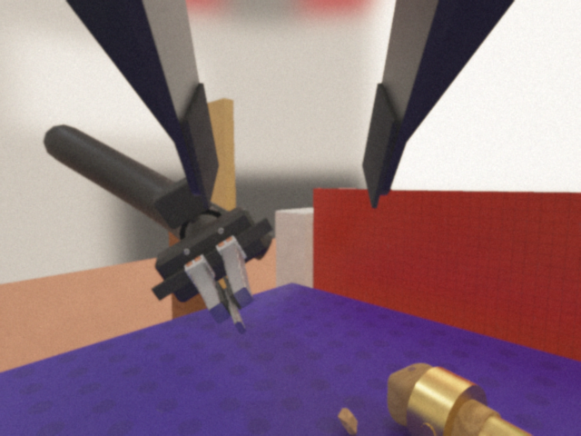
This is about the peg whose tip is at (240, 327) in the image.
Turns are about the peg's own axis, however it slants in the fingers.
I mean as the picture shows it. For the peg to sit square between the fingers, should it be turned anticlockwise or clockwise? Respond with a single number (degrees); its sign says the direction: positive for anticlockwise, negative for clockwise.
+1.8

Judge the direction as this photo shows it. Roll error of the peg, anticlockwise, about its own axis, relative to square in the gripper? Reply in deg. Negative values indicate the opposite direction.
-1.8
